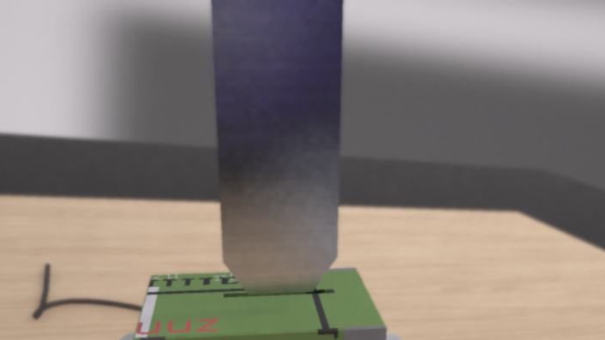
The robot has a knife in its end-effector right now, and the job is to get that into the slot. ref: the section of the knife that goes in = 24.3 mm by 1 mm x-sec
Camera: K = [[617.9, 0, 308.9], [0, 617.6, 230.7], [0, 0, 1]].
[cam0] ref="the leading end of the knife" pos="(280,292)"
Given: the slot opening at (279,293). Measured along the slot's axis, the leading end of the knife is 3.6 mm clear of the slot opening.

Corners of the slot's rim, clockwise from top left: (223,293), (333,289), (334,292), (223,297)
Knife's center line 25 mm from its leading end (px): (279,181)
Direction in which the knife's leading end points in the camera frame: [-0.01, 0.94, 0.34]
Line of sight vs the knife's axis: 64.2°
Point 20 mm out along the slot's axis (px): (279,210)
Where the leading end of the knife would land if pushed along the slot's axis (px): (280,307)
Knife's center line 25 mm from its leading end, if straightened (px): (280,180)

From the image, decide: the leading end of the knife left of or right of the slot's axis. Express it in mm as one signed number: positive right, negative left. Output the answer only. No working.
0.3

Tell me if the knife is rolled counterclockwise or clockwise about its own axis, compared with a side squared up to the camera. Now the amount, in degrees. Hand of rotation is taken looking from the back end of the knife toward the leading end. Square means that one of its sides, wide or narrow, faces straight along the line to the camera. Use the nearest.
Counterclockwise, 4.5°

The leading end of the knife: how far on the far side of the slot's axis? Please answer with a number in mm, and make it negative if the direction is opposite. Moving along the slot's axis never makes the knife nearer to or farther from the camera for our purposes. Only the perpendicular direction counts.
-7.4

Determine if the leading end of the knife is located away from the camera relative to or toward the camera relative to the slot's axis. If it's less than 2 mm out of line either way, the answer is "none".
Toward

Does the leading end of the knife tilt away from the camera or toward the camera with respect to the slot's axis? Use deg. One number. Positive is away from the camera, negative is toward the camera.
0.9
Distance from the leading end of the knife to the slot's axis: 7.4 mm
